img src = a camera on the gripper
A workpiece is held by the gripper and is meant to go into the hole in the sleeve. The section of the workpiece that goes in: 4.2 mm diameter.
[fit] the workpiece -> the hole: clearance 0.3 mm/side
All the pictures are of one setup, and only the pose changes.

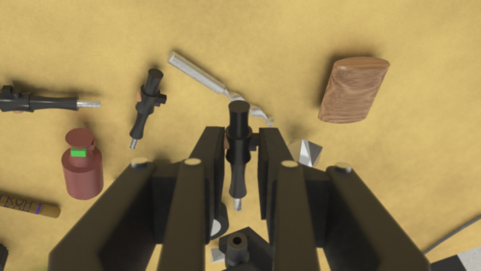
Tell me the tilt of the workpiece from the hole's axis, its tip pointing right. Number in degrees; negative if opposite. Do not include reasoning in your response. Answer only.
0.0
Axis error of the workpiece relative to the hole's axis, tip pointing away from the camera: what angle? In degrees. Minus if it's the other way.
0.0
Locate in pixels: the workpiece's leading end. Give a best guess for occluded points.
(237, 207)
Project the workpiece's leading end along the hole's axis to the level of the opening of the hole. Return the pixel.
(237, 240)
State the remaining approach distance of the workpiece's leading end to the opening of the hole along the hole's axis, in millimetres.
28 mm

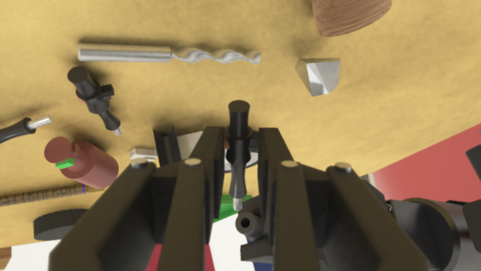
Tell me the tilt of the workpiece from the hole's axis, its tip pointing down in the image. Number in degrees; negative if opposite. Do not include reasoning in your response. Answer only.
33.0
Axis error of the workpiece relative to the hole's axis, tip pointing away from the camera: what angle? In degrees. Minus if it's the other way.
5.8
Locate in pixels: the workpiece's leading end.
(237, 207)
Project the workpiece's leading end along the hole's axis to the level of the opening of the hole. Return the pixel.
(238, 208)
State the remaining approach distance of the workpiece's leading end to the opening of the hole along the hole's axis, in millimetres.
1 mm

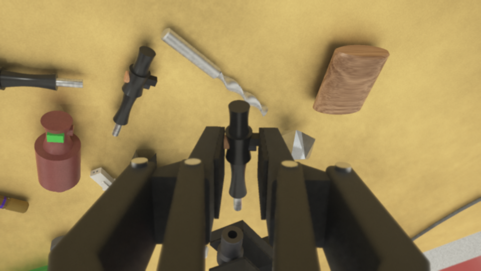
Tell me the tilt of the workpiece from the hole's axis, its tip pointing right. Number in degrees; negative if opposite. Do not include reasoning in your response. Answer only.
4.2
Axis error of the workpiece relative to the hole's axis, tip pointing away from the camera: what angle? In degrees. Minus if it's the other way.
0.7
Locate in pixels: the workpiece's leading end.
(237, 207)
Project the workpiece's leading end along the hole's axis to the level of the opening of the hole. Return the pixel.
(235, 225)
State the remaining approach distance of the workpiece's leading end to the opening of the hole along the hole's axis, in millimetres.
15 mm

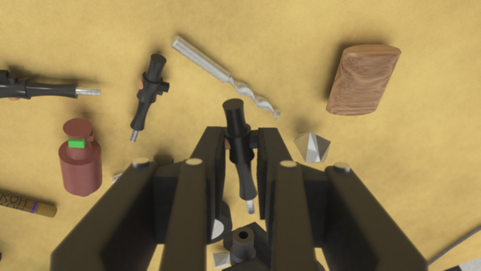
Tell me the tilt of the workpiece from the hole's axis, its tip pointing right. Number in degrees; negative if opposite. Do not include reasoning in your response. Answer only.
8.6
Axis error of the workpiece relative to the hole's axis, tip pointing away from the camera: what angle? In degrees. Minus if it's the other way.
-1.2
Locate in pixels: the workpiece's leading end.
(251, 211)
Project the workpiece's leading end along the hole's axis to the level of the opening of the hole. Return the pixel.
(250, 232)
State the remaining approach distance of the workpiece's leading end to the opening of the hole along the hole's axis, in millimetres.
17 mm

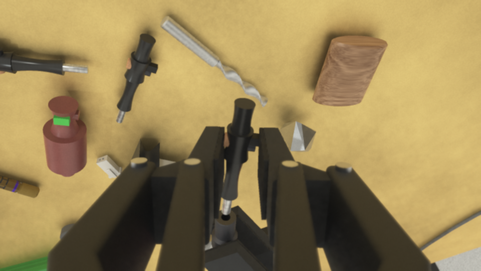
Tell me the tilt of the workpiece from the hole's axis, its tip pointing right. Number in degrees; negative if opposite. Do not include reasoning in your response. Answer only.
-4.5
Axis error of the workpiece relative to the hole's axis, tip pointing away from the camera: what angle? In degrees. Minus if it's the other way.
-2.9
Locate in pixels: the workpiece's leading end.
(225, 211)
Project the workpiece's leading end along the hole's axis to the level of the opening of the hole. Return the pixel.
(224, 226)
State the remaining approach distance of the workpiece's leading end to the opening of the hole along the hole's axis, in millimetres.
11 mm

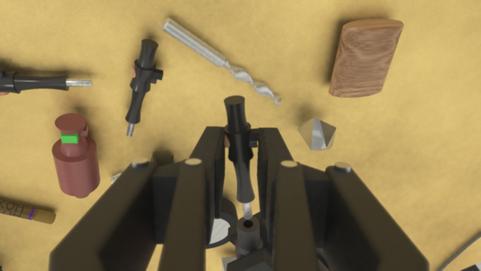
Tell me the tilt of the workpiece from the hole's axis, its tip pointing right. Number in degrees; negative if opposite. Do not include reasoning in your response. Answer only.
3.3
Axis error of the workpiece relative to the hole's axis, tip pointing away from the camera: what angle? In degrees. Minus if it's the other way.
-5.1
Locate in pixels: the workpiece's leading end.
(248, 216)
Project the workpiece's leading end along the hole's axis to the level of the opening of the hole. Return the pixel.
(248, 220)
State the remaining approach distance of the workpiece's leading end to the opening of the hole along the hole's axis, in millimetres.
3 mm

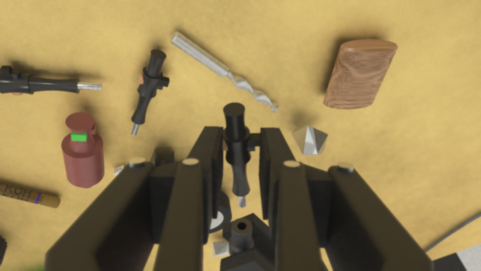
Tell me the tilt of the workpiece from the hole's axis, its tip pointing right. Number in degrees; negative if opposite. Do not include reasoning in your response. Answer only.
3.9
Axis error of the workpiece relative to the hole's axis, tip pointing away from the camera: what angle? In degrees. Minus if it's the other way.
4.1
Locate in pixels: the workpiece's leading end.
(242, 204)
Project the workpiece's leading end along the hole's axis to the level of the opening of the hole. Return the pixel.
(241, 225)
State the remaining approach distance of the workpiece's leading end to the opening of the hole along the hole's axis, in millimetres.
18 mm

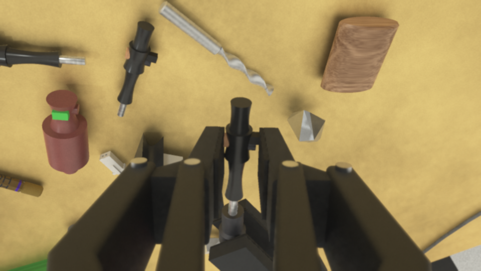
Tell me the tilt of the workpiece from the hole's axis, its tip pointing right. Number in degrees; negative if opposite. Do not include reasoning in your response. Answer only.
-2.2
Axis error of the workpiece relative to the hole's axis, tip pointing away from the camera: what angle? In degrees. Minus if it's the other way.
-4.0
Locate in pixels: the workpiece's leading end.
(232, 212)
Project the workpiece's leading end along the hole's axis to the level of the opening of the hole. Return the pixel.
(232, 215)
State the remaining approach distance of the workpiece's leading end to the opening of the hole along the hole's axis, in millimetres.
2 mm
